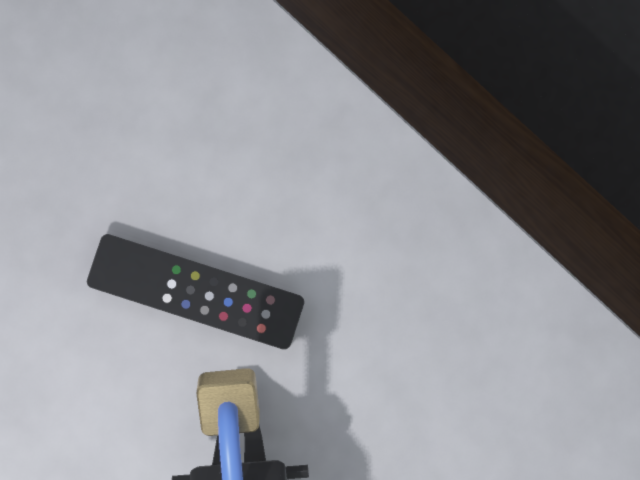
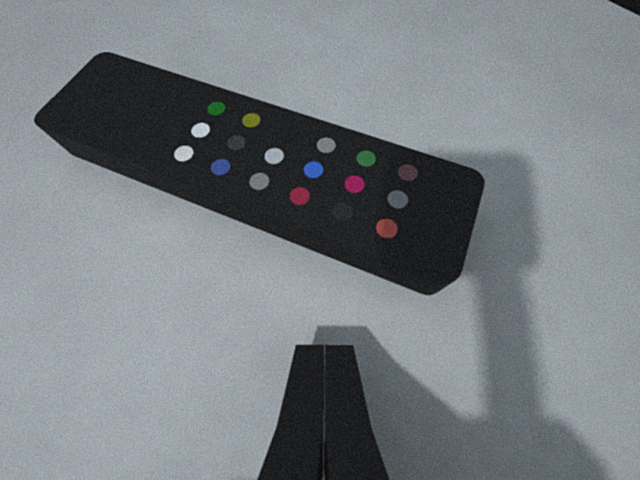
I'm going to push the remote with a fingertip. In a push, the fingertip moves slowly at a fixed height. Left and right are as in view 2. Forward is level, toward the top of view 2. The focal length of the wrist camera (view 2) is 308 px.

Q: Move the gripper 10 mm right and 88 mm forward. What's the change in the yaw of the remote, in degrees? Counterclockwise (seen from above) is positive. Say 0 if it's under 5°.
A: 32

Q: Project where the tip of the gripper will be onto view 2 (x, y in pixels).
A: (347, 137)

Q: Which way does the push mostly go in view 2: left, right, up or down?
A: up

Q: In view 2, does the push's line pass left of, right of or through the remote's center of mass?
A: Right of it
